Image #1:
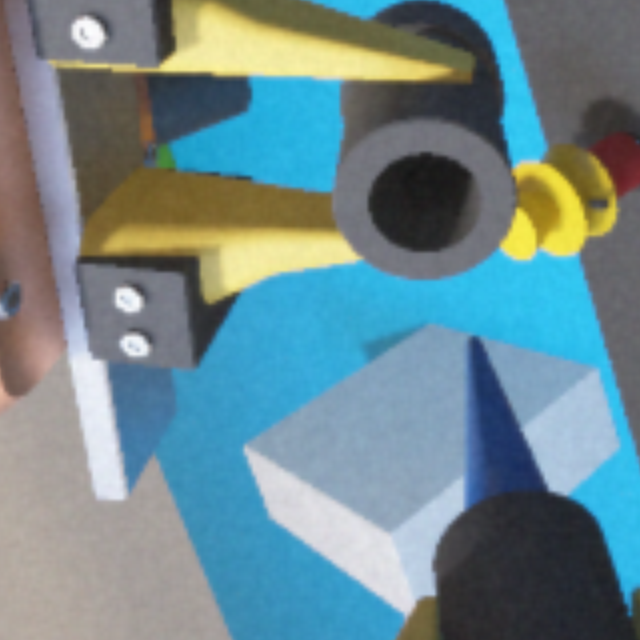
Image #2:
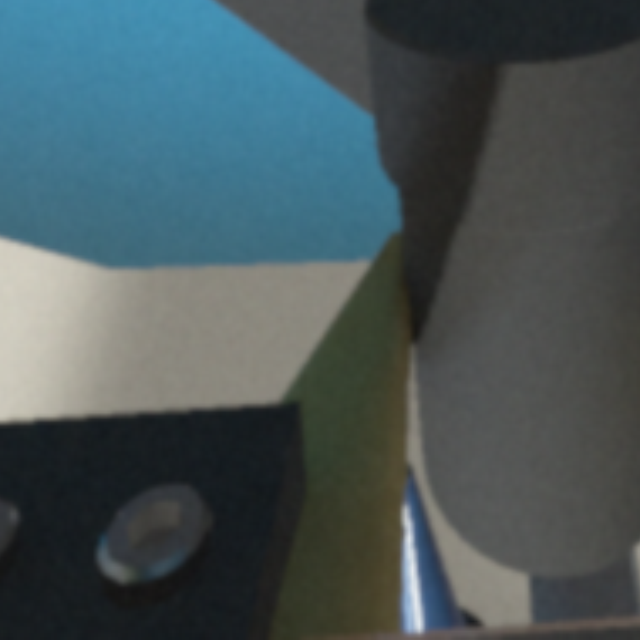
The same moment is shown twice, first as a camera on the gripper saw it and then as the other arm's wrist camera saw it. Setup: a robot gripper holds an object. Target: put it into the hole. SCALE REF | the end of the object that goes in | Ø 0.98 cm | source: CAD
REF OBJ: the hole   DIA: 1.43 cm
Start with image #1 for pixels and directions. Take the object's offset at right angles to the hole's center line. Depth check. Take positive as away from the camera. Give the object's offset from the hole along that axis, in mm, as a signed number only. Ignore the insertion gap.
+15
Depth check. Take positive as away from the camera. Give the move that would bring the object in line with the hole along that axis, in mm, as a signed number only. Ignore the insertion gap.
-15
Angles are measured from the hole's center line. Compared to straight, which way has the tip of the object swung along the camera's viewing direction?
Away from the camera
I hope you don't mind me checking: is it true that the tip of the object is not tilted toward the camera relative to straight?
Yes
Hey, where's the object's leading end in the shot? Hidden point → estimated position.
(473, 342)
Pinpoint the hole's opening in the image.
(425, 203)
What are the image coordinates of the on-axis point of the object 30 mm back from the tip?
(515, 538)
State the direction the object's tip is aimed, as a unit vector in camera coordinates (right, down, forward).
[-0.09, -0.37, 0.93]
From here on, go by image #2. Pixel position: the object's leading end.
(404, 470)
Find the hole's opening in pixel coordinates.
(543, 442)
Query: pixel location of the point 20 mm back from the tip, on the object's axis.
(426, 609)
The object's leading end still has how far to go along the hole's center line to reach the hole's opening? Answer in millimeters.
9 mm
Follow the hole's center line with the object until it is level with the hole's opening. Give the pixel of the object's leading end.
(397, 397)
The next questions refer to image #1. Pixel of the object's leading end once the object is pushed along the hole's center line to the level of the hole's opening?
(469, 299)
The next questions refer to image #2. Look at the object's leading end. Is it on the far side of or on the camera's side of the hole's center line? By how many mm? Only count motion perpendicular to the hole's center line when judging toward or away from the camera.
far side, 6 mm
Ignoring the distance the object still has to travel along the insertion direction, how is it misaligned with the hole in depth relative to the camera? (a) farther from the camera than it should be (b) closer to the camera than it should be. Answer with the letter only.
a
